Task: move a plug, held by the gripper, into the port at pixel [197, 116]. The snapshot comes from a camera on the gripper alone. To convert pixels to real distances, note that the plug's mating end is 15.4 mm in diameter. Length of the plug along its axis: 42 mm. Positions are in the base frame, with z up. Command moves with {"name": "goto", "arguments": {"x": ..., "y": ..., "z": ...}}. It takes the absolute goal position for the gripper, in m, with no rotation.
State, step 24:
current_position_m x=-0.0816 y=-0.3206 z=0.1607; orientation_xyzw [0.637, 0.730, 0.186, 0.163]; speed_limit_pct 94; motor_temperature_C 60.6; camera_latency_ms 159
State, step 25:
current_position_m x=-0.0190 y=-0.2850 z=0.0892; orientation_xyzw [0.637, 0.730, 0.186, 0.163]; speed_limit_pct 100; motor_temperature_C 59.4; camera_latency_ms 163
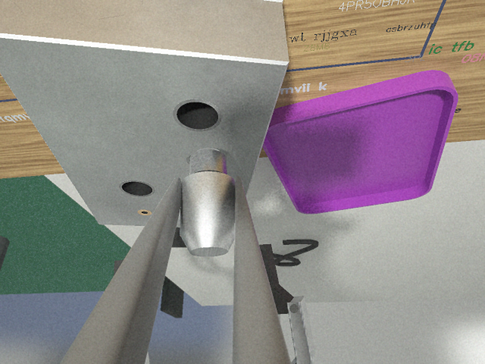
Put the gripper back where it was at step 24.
{"name": "goto", "arguments": {"x": -0.0816, "y": -0.3206, "z": 0.1607}}

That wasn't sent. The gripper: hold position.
{"name": "goto", "arguments": {"x": -0.0190, "y": -0.2850, "z": 0.0892}}

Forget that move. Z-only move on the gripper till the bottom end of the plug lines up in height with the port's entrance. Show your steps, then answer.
Now at x=-0.0190 y=-0.2850 z=0.0892
Move by x=0.0000 y=0.0000 z=-0.0070
x: -0.0190 + 0.0000 = -0.0190
y: -0.2850 + 0.0000 = -0.2850
z: 0.0892 - 0.0070 = 0.0822
Final answer: {"name": "goto", "arguments": {"x": -0.0190, "y": -0.2850, "z": 0.0822}}

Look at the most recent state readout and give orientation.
[0.637, 0.730, 0.186, 0.163]
